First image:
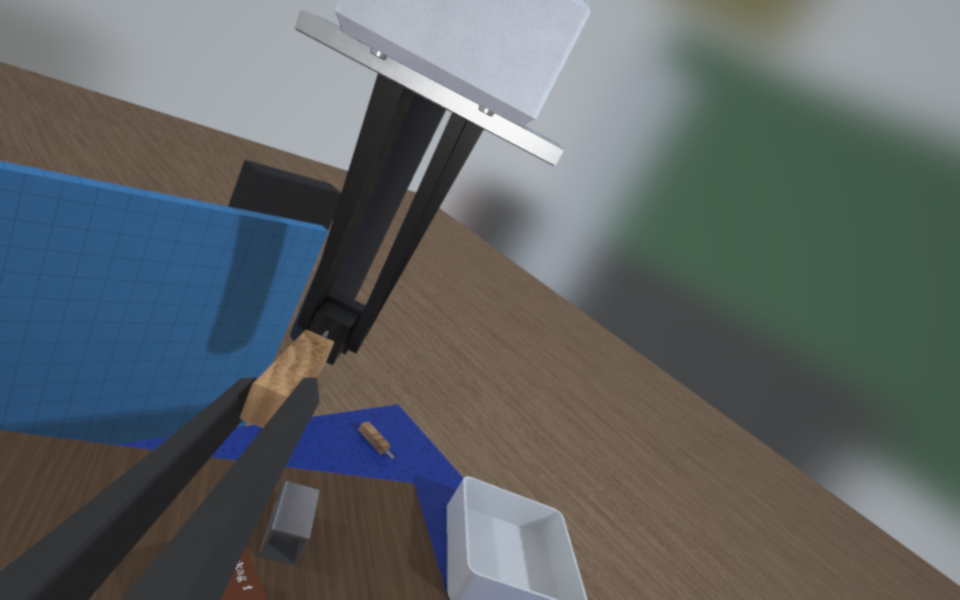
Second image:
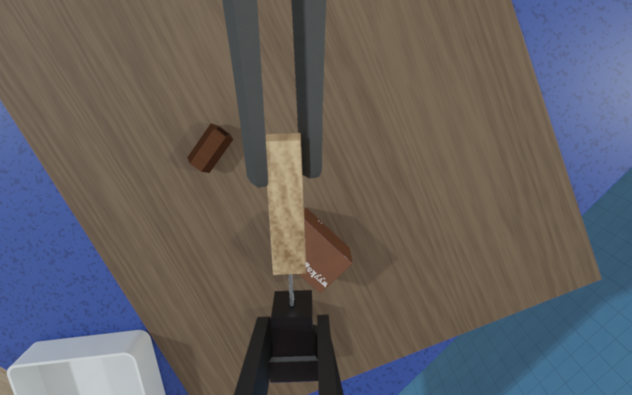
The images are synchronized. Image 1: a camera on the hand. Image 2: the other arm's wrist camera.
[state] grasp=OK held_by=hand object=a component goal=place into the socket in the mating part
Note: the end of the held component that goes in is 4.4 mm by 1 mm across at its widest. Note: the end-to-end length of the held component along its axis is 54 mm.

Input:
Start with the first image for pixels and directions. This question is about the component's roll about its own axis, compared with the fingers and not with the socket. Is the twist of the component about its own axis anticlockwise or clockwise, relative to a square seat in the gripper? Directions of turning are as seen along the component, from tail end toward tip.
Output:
Clockwise
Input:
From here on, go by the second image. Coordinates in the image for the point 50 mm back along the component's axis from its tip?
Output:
[283, 149]
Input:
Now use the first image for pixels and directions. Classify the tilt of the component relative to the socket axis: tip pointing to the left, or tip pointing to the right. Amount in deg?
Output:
0°
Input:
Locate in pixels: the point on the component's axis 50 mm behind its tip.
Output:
[270, 401]
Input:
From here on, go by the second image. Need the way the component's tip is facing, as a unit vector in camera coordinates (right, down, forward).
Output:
[0.03, 0.95, 0.32]
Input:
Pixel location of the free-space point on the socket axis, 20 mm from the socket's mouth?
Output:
[289, 246]
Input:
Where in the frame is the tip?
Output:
[292, 302]
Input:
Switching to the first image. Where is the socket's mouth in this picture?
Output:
[324, 339]
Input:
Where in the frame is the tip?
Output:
[325, 336]
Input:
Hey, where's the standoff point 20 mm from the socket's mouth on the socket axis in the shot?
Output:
[306, 360]
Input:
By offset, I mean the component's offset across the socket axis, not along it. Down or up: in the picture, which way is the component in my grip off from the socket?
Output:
up
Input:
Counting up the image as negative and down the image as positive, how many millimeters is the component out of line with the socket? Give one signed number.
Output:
-1.5 mm
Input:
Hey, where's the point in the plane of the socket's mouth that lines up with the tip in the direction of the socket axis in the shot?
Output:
[326, 335]
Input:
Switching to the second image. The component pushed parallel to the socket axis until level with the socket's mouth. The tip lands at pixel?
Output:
[292, 305]
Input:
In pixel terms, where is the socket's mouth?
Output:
[292, 303]
